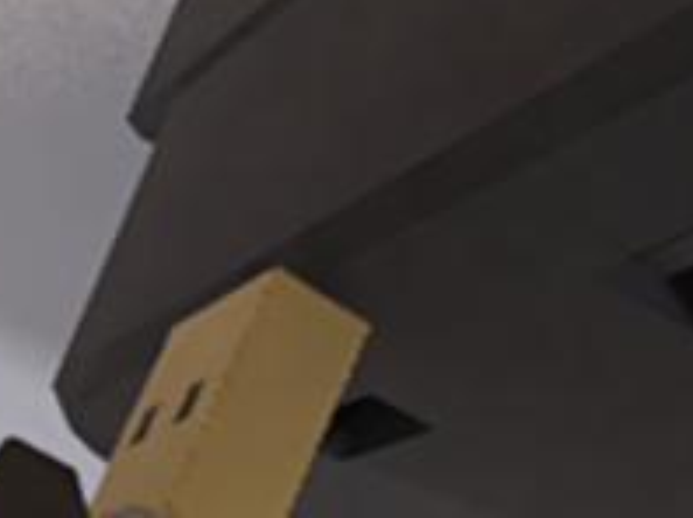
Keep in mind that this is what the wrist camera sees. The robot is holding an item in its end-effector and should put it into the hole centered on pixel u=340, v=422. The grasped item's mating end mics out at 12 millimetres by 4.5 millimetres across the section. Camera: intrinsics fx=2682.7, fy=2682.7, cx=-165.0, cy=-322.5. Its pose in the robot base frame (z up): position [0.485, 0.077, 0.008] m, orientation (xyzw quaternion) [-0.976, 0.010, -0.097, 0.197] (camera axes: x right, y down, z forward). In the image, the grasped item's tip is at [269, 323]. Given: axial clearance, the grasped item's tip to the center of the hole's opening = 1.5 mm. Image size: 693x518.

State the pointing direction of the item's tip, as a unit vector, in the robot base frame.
[0.54, 0.84, -0.06]
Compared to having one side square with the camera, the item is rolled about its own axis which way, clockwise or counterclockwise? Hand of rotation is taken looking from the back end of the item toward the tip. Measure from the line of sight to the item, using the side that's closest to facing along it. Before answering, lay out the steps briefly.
Across its tip, its midline runs from [223, 294] to [315, 351]
Square to the camera, that would run from [220, 298] to [319, 348]
So it's rolled about 14° clockwise
So: clockwise
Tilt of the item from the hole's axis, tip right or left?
right
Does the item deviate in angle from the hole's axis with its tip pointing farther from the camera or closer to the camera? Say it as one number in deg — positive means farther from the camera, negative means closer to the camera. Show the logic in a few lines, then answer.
If it were straight, the item would be seen about 73° from end-on
It's seen about 69° from end-on
Its back end leans 73 - 69 = 4° closer to the camera, so its tip points farther from the camera
So: 4
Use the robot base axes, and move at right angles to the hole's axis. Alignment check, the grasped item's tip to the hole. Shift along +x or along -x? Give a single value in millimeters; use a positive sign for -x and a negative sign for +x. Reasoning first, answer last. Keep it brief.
Move right ≈ 4.4 mm, along [0.84, -0.47, 0.26]
Move farther from the camera ≈ 14.7 mm, along [0.23, -0.13, -0.97]
x: 4.4 × 0.84 + 14.7 × 0.23 = 7.1 mm
So: -7.1
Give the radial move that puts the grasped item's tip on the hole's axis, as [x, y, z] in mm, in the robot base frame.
[7.0, -3.9, -13.0]
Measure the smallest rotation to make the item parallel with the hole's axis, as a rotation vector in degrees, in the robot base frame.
[3, -2, 4]
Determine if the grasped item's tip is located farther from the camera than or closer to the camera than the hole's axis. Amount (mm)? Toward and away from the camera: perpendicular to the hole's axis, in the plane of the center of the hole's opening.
closer, 14.7 mm
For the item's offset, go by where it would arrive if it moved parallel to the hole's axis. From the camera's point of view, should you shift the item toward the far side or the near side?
The far side
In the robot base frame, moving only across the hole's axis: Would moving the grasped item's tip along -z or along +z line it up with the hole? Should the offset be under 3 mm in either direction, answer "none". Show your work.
Move right ≈ 4.4 mm, along [0.84, -0.47, 0.26]
Move farther from the camera ≈ 14.7 mm, along [0.23, -0.13, -0.97]
z: 4.4 × 0.26 + 14.7 × -0.97 = -13.1 mm
So: -z
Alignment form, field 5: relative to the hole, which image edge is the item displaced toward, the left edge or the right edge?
Left edge
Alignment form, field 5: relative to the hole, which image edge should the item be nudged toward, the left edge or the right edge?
Right edge
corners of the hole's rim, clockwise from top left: [251, 416], [341, 378], [438, 429], [339, 463]
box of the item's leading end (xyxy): [173, 262, 374, 378]
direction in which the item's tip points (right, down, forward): [0.47, -0.74, 0.48]
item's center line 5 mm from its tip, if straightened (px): [225, 432]
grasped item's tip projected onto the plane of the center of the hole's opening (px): [281, 291]
